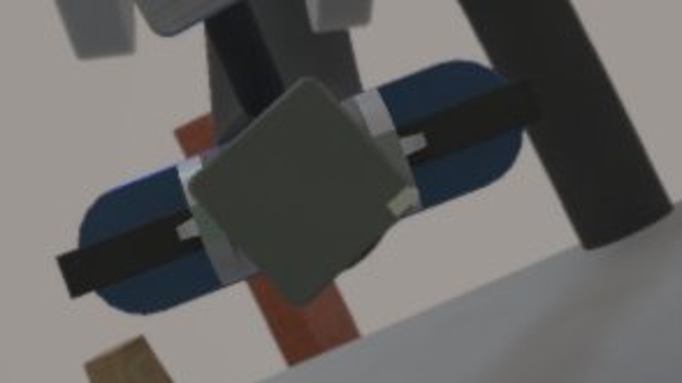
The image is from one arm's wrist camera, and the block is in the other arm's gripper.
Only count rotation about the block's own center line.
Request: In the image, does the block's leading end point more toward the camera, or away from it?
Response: toward
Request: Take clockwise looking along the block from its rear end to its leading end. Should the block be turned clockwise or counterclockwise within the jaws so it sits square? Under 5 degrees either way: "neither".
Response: counterclockwise
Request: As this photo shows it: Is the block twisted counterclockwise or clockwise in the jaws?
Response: counterclockwise
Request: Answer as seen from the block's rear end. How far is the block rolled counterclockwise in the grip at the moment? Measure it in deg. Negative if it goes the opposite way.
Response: -21
